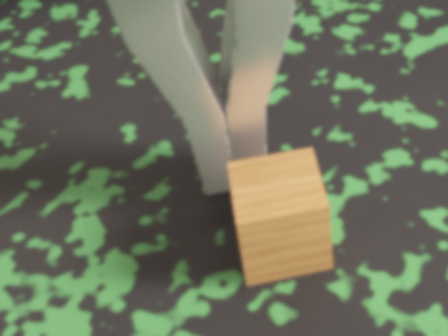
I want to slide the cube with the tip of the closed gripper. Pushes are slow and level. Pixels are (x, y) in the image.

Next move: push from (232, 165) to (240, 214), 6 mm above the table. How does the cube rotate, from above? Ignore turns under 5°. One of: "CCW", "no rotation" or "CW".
CCW

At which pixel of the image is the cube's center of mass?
(280, 215)
